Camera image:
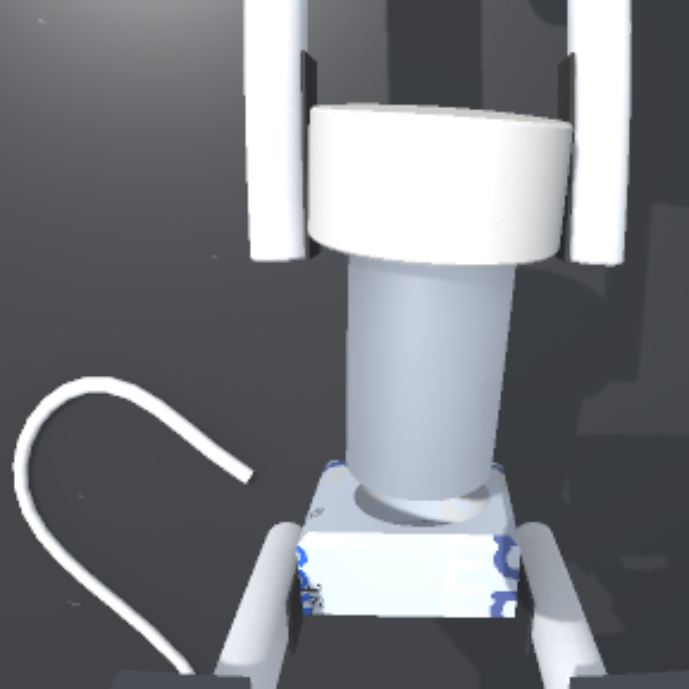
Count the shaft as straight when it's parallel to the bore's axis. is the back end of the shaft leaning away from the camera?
no
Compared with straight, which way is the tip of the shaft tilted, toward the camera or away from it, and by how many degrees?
Away from the camera, 7.7°
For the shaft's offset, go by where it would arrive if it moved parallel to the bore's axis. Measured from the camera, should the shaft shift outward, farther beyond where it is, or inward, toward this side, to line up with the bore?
Outward
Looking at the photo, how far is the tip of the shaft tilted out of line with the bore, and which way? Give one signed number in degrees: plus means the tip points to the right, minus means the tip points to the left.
-3.1°
